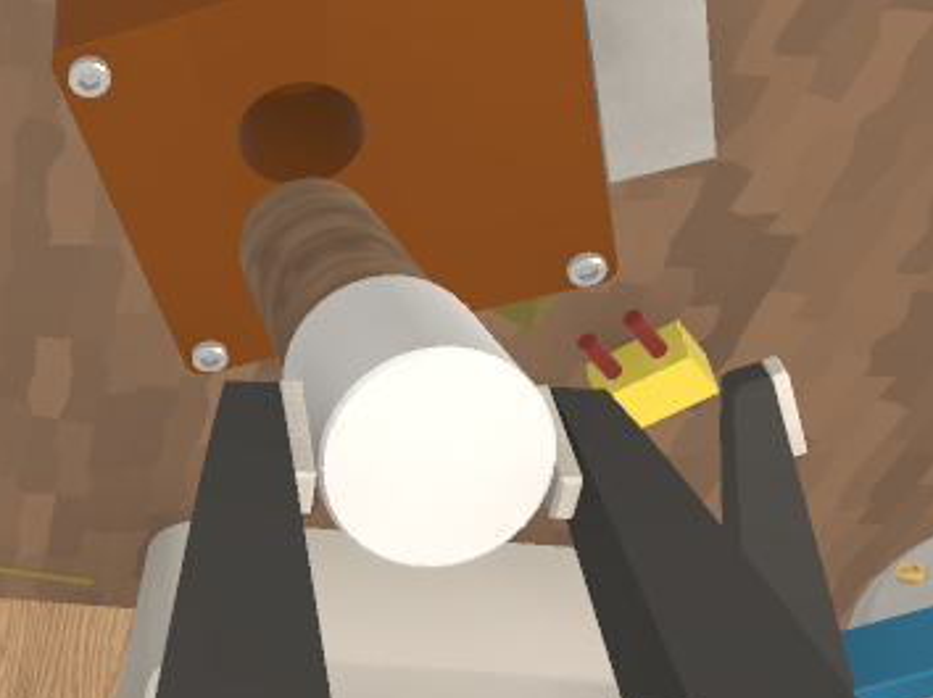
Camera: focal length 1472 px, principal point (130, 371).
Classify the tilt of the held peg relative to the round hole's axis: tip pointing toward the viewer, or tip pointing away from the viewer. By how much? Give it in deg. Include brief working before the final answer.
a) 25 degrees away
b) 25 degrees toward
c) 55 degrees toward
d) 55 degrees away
If it were straight, the held peg would be seen about 42° from end-on
It's seen about 17° from end-on
Its tail end leans 42 - 17 = 25° toward the viewer, so its tip points away from the viewer
Answer: a

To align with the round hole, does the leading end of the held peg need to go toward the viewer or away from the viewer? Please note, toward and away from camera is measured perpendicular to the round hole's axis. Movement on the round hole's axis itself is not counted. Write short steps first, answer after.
Tip at (308, 245), round hole at (300, 135)
Gap along the axis ≈ 31.7 mm
Pushed straight in, it lands at (292, 117)
Its miss has a component of 18.4 px toward the viewer
Scale that way ≈ 4.85 px/mm
Offset = 18.4 / 4.85 = 3.8 mm
Answer: away

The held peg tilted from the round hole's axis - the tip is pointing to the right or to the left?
left

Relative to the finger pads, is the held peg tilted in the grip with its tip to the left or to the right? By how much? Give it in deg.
left, 2 degrees
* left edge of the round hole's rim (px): (237, 144)
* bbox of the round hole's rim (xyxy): [237, 82, 364, 184]
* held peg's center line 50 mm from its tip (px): (372, 352)
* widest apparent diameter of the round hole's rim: 128 px
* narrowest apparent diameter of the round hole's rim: 101 px
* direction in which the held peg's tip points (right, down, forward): [-0.04, -0.33, 0.94]
